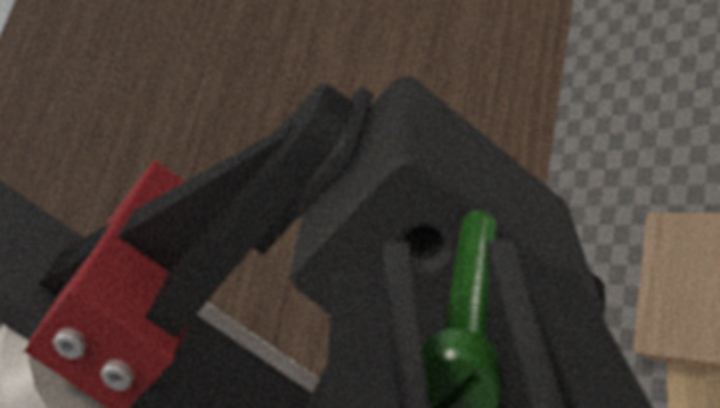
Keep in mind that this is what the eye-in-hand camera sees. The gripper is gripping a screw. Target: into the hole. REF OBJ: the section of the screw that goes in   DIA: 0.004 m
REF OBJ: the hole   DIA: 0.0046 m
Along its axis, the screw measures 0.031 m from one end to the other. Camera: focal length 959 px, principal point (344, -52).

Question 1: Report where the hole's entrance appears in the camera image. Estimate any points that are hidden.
(424, 247)
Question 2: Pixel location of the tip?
(479, 226)
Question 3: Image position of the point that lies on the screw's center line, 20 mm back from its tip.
(466, 324)
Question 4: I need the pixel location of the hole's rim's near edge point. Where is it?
(423, 229)
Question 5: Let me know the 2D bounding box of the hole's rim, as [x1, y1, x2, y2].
[404, 229, 444, 264]
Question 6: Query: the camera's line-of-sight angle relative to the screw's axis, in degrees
27
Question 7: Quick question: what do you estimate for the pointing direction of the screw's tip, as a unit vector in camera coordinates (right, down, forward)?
[0.20, -0.18, 0.96]
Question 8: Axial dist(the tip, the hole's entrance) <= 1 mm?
Yes
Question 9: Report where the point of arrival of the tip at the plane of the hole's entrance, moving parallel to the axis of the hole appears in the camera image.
(479, 224)
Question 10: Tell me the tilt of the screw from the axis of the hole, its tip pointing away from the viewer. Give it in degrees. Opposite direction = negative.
4
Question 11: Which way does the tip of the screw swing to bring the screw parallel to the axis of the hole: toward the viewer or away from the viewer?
Toward
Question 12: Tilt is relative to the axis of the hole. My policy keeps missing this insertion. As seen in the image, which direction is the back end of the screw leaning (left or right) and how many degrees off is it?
Left, 8 degrees
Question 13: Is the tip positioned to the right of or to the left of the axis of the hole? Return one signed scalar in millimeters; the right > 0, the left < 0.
6.5
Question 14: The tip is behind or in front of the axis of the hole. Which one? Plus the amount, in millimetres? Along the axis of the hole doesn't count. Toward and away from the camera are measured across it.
2.5 mm in front
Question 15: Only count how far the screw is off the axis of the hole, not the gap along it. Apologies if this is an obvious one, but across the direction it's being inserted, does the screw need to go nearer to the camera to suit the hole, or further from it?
further
